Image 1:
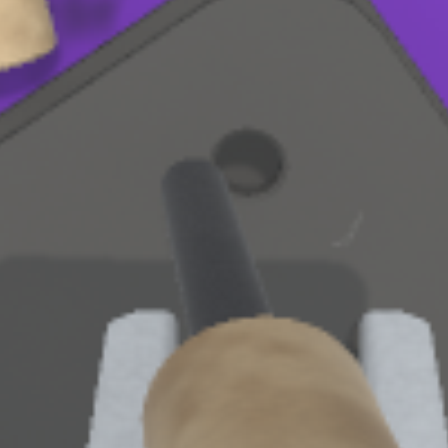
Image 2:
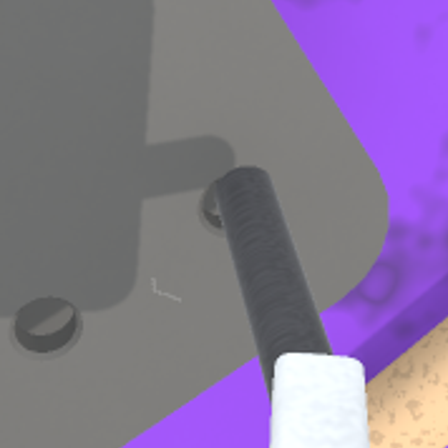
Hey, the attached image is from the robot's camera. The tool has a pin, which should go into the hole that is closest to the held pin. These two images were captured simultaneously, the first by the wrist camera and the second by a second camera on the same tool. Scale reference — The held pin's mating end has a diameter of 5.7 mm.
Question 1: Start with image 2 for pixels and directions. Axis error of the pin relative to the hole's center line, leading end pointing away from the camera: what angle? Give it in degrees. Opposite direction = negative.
-7
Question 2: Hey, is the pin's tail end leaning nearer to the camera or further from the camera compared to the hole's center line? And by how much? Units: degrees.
7 degrees further
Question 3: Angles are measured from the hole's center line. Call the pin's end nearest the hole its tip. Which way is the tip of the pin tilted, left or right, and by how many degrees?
Right, 4 degrees
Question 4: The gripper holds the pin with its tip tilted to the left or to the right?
The tip is tilted to the right.
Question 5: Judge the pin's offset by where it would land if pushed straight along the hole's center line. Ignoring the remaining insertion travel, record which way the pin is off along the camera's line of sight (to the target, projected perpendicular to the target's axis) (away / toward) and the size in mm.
Toward, 4 mm
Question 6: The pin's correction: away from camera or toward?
Away from the camera.
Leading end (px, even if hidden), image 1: (192, 187)
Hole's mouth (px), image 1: (247, 166)
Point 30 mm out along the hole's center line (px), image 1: (241, 287)
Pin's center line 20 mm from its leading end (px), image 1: (216, 271)
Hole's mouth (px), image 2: (233, 205)
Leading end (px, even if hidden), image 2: (243, 187)
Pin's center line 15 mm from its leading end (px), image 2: (275, 292)
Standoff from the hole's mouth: 5 mm
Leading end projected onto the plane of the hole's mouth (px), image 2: (232, 163)
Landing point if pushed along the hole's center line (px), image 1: (195, 170)
